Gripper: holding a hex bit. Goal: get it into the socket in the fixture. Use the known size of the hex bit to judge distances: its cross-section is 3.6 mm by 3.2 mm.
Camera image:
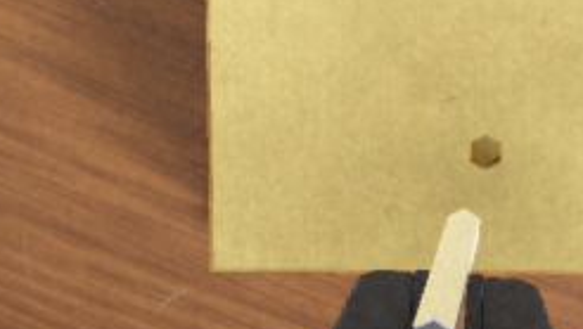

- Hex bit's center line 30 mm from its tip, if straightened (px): (452, 307)
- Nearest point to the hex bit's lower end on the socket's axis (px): (480, 203)
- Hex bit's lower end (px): (463, 225)
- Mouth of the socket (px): (485, 152)
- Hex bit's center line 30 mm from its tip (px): (441, 307)

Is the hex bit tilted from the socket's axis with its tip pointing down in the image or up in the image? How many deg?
0.0°
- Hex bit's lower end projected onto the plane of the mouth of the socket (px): (470, 171)
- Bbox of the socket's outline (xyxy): [469, 135, 501, 169]
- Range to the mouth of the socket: 19.5 cm
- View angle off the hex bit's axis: 13.4°

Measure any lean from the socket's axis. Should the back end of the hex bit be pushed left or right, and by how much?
Right, 1.8°

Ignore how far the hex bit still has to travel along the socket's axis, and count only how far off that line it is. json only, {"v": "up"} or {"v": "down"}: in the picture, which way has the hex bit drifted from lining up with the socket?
{"v": "down"}
